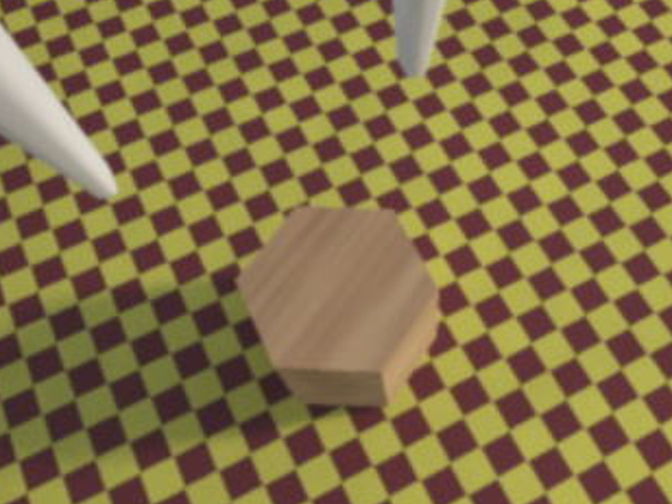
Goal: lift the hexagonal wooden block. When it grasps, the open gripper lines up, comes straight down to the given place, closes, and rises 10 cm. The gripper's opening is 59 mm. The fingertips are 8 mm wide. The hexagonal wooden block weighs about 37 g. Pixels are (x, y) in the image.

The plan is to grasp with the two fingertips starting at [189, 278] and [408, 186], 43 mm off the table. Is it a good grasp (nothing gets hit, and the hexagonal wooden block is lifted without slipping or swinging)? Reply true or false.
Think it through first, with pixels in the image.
Way in: clear.
Between the pads: nothing. They close 7 mm short of it.
Answer: false
